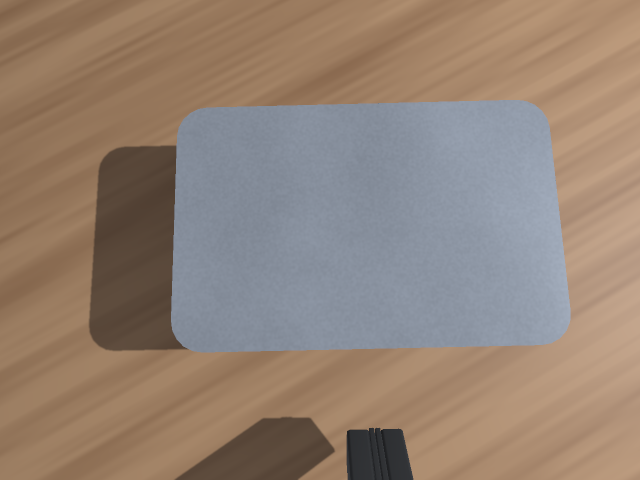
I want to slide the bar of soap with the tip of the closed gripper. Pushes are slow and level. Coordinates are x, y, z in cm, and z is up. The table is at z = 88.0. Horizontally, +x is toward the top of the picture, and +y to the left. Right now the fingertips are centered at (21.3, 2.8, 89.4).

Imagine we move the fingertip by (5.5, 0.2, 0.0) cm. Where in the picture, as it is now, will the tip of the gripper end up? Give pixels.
(360, 191)

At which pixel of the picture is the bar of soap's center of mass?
(361, 230)

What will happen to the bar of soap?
It slides along with almost no turn.
